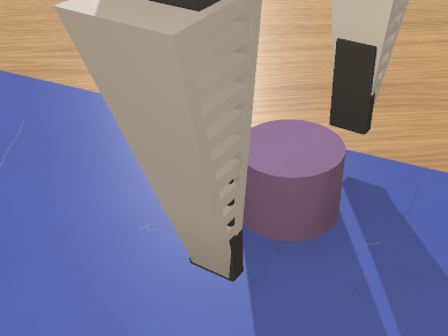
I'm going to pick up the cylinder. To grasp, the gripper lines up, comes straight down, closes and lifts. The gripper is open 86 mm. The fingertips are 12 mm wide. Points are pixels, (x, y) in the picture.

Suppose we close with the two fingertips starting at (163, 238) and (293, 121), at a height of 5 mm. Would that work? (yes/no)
no
